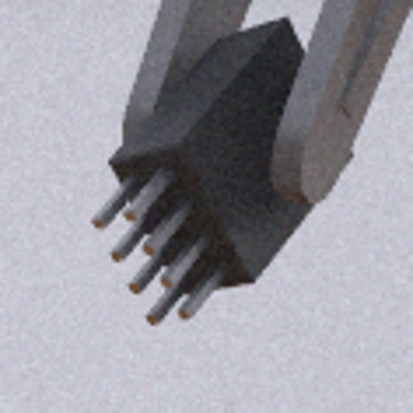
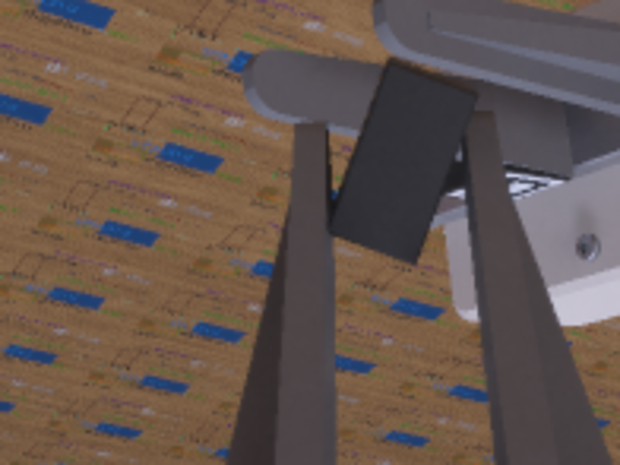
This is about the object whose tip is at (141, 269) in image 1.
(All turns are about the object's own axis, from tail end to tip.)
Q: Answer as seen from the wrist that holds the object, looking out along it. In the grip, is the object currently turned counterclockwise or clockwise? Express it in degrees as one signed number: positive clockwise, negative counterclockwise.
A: 24

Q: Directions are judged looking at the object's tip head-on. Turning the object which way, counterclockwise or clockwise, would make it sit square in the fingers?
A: clockwise
